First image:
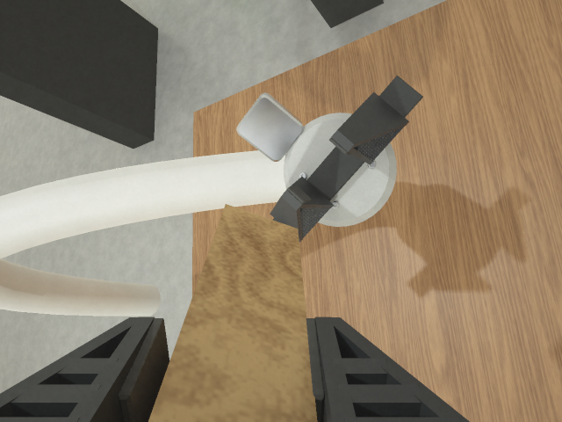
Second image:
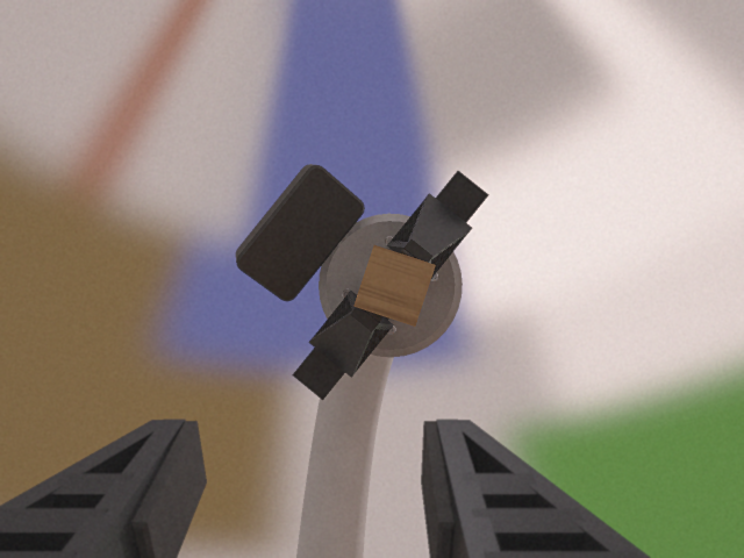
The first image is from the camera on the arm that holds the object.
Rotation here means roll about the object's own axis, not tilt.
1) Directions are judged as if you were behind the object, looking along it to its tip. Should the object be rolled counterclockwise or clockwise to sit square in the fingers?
counterclockwise
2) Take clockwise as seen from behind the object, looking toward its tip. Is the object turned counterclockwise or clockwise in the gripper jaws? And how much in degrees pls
clockwise, 20.7°
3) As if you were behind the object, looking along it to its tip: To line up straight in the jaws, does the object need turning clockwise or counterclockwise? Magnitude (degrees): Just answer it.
counterclockwise, 20.7°
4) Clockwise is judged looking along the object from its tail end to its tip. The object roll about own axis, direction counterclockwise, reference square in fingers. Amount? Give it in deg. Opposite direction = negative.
-20.7
